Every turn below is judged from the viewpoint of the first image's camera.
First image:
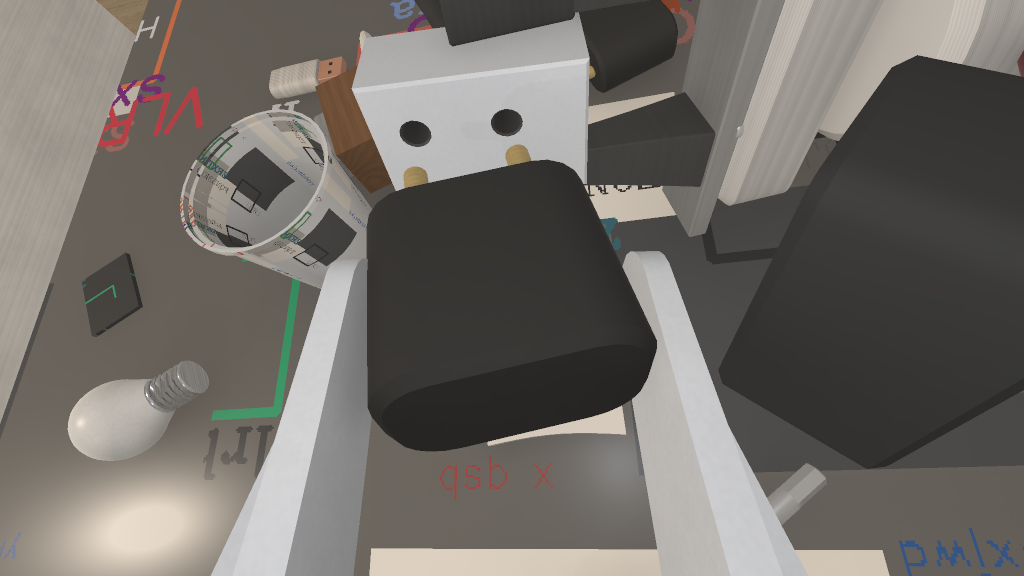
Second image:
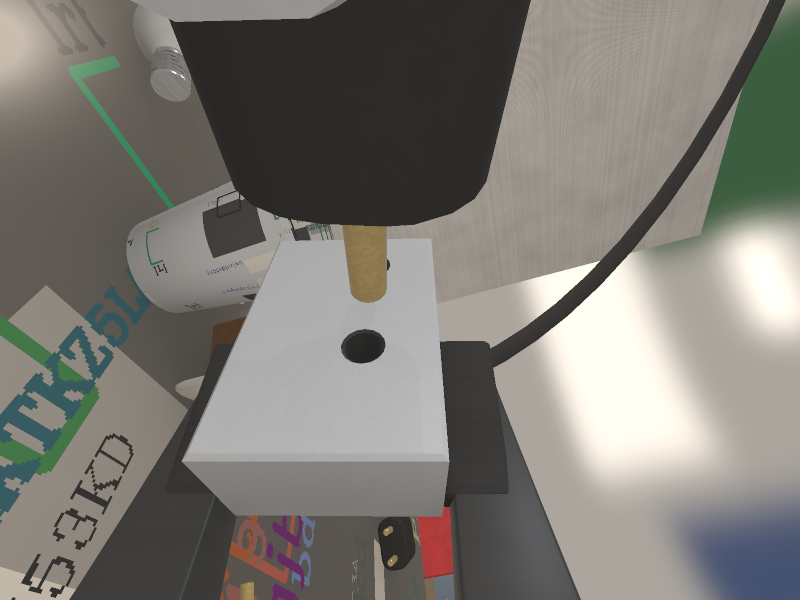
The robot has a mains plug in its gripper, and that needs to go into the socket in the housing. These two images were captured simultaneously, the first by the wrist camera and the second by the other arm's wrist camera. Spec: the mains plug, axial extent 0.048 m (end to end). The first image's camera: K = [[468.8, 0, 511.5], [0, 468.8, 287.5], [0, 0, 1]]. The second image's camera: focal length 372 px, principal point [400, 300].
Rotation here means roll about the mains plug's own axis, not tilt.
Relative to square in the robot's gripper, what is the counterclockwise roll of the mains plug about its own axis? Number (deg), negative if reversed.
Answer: 6
